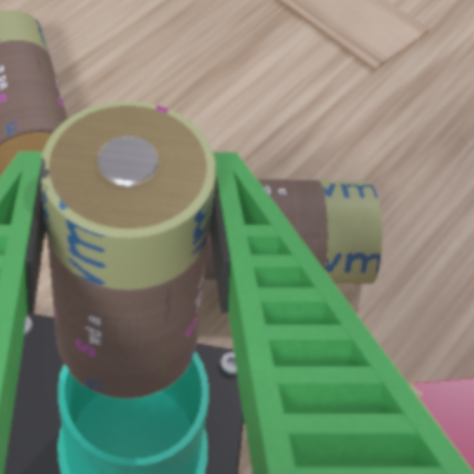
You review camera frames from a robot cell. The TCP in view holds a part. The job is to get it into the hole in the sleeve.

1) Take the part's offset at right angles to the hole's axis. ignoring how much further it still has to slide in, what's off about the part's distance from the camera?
it's too far
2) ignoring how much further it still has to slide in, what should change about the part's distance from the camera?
make it closer
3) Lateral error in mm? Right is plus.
-2 mm
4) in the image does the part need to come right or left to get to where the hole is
right
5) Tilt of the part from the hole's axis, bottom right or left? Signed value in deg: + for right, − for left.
-0.2
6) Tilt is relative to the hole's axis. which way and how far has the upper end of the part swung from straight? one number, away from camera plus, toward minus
+2.5°
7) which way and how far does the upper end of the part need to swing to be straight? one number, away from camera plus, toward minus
-2.5°
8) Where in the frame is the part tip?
[126, 331]
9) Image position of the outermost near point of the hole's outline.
[133, 458]
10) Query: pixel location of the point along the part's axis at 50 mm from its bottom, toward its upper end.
[127, 199]
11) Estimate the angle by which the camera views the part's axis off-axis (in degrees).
29.7°
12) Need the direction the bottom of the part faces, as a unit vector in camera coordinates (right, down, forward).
[0.00, 0.73, 0.68]
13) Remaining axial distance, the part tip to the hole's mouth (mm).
25 mm
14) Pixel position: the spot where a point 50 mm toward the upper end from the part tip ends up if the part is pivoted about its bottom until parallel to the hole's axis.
[126, 208]
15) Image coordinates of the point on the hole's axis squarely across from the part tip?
[133, 341]
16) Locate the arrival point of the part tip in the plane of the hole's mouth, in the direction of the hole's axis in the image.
[127, 378]
